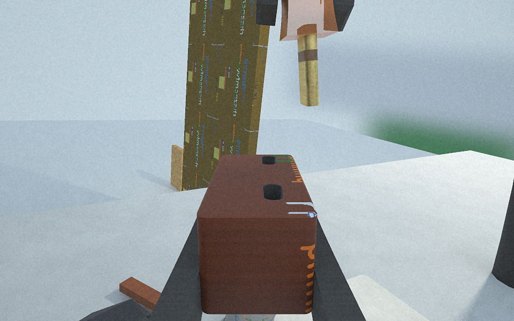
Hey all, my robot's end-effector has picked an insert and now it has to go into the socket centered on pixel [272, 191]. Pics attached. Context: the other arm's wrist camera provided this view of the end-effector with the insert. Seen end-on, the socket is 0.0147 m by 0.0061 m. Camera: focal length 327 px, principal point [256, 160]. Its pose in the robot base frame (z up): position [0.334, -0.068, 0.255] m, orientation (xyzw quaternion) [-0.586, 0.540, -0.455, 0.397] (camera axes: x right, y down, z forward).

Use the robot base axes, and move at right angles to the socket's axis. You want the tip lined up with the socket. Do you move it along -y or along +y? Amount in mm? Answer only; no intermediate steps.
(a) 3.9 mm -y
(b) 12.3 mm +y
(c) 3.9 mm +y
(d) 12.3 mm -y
b
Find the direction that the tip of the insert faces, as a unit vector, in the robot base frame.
[-0.01, -0.18, -0.98]
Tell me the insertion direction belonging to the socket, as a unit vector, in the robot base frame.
[-0.01, -0.10, -0.99]
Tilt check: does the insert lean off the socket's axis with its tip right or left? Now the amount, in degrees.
right, 4°
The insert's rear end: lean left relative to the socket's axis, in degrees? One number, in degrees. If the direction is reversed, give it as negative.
4
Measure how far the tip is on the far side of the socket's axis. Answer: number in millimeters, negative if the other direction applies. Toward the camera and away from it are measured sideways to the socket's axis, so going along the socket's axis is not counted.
10.8
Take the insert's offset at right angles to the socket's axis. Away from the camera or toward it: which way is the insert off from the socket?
away
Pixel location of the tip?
[309, 104]
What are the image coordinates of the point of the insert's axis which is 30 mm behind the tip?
[305, 8]
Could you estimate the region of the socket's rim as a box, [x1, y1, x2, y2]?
[263, 184, 283, 199]
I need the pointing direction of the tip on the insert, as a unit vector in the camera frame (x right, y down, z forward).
[0.08, 0.96, 0.26]
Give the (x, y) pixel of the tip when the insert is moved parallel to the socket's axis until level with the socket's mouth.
[306, 182]
